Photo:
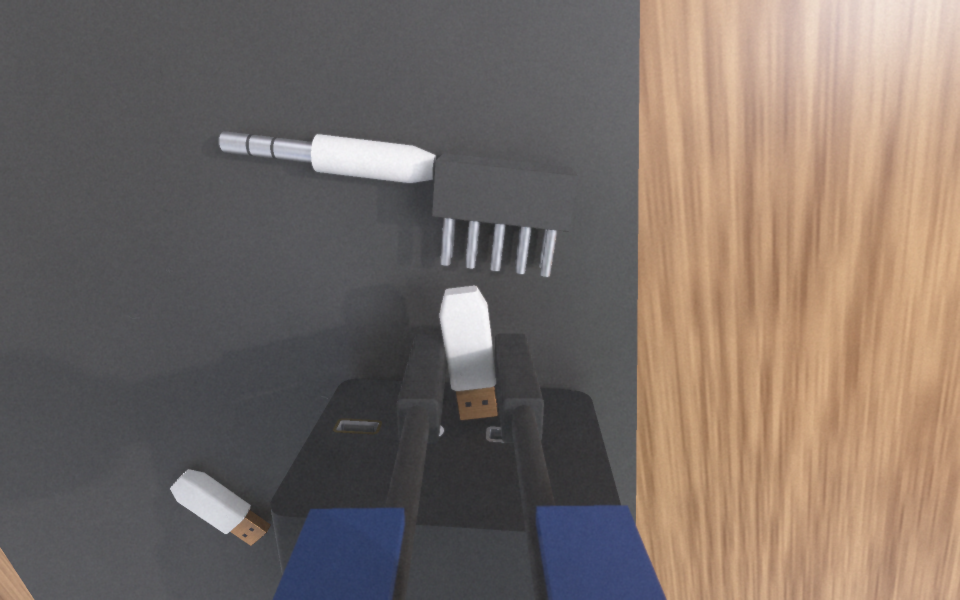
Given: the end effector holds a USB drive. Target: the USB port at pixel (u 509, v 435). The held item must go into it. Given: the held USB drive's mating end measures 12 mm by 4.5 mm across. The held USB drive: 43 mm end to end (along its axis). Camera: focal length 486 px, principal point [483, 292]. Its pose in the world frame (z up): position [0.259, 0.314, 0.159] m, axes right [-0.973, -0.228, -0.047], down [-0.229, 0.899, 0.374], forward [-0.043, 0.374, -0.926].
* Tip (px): [478, 414]
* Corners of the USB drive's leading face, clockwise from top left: [460, 412], [496, 408], [497, 416], [460, 420]
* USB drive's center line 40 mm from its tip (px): [462, 300]
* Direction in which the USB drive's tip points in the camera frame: [0.12, 0.93, 0.35]
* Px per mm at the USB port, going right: 3.1
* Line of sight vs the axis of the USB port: 52 degrees
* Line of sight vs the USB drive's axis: 56 degrees
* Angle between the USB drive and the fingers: 88 degrees
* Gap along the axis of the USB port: 5.3 mm
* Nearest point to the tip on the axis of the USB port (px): [510, 421]
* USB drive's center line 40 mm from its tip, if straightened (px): [482, 300]
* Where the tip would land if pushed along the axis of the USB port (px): [478, 427]
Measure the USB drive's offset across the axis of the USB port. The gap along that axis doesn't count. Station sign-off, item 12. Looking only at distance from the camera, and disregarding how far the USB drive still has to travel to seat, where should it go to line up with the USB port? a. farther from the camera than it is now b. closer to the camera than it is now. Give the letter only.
b
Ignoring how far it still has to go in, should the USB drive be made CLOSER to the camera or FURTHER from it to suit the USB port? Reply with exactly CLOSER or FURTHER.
CLOSER
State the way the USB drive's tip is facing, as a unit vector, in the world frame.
[-0.34, 0.94, 0.02]
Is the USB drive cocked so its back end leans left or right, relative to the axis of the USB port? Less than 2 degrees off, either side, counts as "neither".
Left
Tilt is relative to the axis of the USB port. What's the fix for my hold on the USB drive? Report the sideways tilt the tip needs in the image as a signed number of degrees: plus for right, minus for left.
-9°
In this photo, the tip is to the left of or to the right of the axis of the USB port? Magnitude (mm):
Left, 10.2 mm
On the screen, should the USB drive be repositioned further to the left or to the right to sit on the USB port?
It should be repositioned further to the right.
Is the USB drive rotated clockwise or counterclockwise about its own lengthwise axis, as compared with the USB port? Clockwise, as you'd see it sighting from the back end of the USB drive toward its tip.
Counterclockwise
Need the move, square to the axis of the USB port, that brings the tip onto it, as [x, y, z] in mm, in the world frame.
[-9.9, -2.0, 2.7]
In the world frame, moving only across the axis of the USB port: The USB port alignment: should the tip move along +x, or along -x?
-x
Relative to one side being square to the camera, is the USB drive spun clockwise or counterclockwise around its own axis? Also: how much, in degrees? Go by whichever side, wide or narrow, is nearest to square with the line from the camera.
Clockwise, 4 degrees
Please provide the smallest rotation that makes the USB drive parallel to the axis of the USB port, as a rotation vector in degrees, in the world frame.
[-1, 0, -9]
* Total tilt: 9 degrees
